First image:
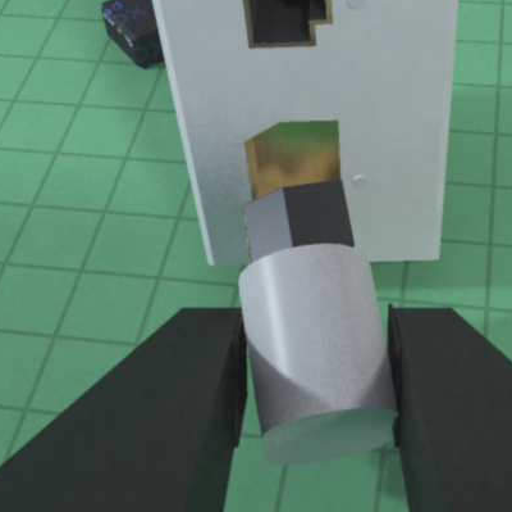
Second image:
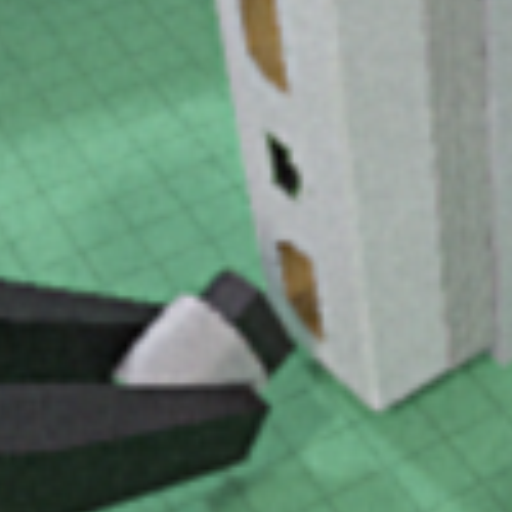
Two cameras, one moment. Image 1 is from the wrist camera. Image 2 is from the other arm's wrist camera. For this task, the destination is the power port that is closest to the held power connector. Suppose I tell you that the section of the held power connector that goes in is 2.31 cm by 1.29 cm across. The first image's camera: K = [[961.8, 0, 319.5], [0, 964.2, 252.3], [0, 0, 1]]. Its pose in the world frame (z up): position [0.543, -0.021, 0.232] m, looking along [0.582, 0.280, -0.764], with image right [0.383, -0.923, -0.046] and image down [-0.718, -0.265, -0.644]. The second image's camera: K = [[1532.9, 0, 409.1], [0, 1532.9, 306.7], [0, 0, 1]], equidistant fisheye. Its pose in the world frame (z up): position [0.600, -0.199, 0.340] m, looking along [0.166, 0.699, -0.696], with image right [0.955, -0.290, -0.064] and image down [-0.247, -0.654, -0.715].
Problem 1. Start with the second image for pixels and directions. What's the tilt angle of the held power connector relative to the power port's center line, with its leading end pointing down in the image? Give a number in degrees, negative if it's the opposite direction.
-18.6
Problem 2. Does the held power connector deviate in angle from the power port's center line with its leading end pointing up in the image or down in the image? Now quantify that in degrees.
up, 18.6°
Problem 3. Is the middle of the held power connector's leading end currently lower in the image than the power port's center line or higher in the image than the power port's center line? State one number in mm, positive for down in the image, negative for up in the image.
-2
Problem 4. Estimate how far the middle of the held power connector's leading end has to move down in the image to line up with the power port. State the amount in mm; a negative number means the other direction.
2
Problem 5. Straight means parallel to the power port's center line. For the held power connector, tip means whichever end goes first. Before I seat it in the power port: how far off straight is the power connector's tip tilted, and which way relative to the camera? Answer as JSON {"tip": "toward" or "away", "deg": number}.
{"tip": "toward", "deg": 6.6}
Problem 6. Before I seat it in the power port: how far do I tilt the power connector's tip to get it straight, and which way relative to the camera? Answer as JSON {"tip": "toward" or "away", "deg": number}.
{"tip": "away", "deg": 6.6}
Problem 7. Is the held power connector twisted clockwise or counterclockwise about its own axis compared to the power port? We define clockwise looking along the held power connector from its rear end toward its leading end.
clockwise
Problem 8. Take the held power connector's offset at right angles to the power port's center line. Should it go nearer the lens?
No
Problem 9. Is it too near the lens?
Yes
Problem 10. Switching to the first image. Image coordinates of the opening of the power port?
(295, 181)
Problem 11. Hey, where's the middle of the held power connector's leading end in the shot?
(292, 223)
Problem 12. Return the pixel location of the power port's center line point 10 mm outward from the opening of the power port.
(293, 233)
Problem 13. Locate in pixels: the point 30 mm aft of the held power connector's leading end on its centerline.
(328, 436)
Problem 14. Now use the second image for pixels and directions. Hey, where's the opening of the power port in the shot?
(300, 287)
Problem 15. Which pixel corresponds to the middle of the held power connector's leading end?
(257, 303)
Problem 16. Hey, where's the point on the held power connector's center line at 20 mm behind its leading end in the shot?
(192, 379)
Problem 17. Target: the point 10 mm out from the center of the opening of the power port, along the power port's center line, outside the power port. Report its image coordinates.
(259, 311)
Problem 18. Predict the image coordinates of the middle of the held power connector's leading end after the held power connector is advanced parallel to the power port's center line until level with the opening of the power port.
(298, 279)
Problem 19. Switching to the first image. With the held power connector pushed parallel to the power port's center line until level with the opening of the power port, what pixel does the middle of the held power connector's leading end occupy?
(294, 171)
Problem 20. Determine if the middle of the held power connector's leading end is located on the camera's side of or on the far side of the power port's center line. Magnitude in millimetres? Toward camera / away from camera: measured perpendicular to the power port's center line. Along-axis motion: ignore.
camera's side, 2 mm
